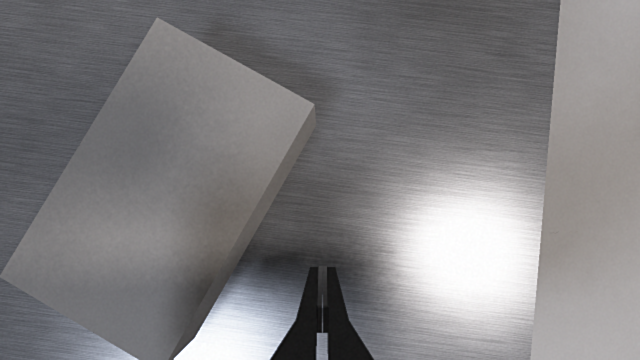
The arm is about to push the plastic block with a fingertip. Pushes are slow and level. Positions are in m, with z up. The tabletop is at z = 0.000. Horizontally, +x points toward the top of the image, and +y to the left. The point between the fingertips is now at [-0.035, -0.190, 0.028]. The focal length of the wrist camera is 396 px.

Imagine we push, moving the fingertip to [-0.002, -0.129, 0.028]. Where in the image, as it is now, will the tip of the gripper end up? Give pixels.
[155, 187]

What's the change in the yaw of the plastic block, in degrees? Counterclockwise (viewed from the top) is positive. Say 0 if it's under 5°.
0
